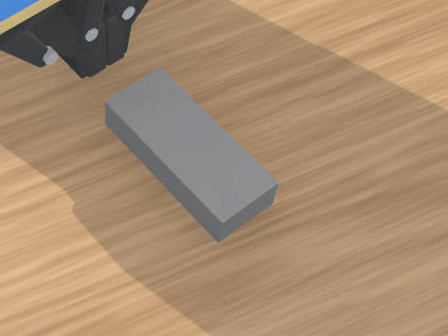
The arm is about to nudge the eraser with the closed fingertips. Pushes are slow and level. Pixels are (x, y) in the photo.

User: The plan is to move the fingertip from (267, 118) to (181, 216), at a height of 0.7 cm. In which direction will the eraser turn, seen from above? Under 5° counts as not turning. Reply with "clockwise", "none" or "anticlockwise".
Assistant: clockwise
